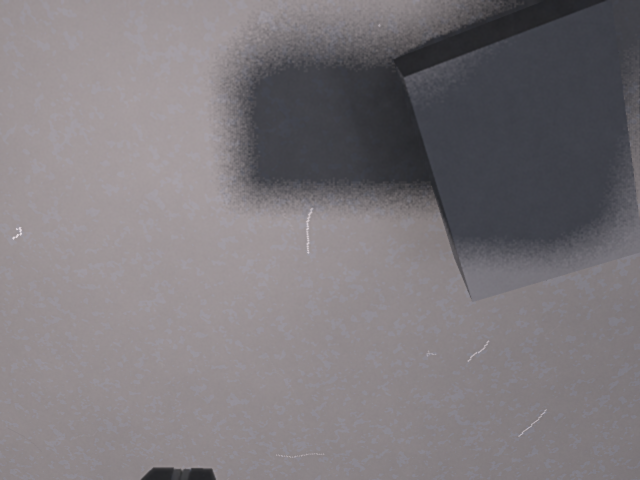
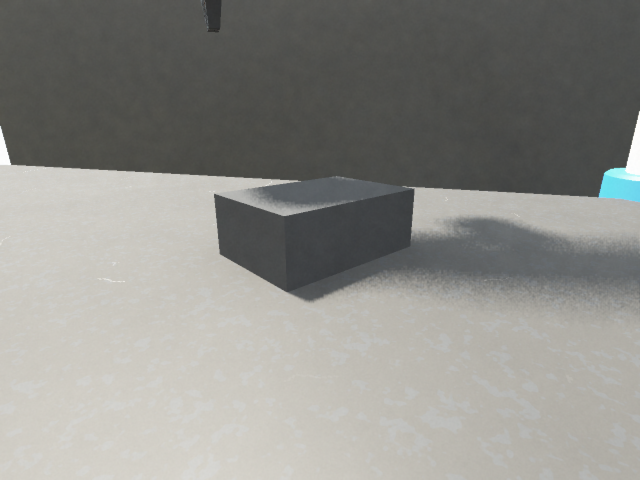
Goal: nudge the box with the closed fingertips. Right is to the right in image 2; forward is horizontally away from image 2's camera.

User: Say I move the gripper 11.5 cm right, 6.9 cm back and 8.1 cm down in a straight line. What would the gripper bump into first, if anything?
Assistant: Nothing
